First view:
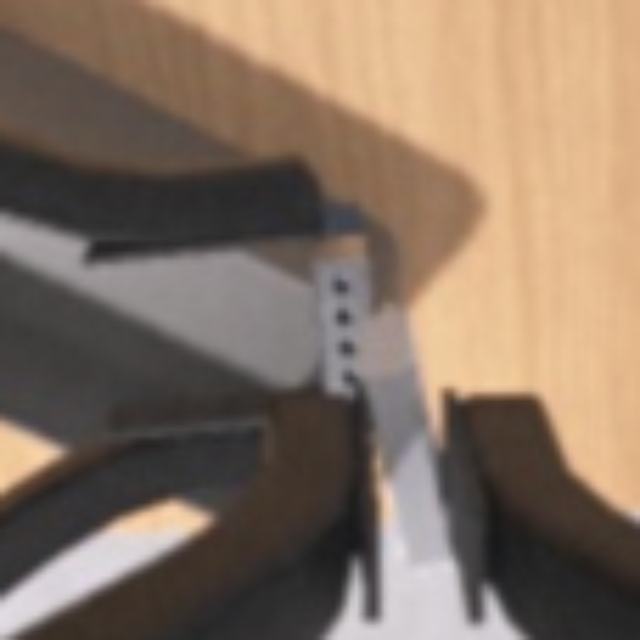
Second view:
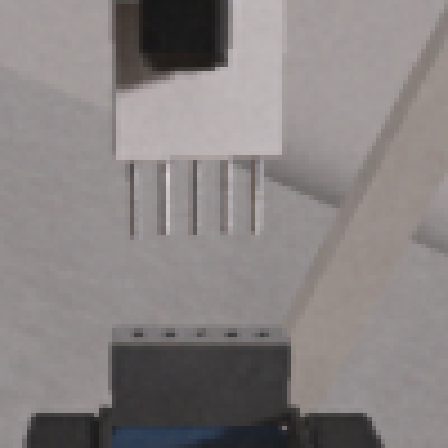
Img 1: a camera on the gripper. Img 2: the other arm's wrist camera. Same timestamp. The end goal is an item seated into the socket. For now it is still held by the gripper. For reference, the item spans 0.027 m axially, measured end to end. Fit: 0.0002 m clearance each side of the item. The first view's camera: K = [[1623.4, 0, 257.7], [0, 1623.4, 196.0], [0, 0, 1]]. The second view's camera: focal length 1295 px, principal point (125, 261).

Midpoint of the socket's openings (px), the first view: (348, 348)
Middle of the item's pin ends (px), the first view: (403, 372)
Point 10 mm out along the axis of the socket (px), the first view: (349, 378)
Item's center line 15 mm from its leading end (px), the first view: (406, 423)
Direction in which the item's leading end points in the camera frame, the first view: [0.07, -0.21, 0.97]
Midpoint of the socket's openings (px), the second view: (199, 333)
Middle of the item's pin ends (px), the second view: (195, 233)
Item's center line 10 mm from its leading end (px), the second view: (196, 148)
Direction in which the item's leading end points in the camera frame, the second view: [0.01, 0.96, 0.28]
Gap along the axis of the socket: 10.5 mm
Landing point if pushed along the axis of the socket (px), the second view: (194, 319)
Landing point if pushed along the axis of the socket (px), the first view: (398, 341)
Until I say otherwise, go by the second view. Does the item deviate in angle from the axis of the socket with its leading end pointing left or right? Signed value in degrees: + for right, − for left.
1
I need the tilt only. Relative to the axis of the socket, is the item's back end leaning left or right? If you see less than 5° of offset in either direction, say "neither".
neither
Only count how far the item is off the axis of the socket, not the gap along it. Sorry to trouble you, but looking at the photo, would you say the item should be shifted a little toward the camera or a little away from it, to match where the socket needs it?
toward
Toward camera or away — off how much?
5.5 mm away from the camera.
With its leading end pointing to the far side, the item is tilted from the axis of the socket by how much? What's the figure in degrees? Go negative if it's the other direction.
2
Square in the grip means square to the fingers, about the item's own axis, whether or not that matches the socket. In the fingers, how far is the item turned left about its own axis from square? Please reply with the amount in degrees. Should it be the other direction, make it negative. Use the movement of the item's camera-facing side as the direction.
-13
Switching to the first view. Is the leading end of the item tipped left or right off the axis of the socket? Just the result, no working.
Right
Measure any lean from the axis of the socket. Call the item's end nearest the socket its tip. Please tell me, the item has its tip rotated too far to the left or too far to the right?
Too far to the right.
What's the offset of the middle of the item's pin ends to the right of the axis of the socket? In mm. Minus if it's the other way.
5.6
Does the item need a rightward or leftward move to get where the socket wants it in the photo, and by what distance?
Leftward, 5.6 mm
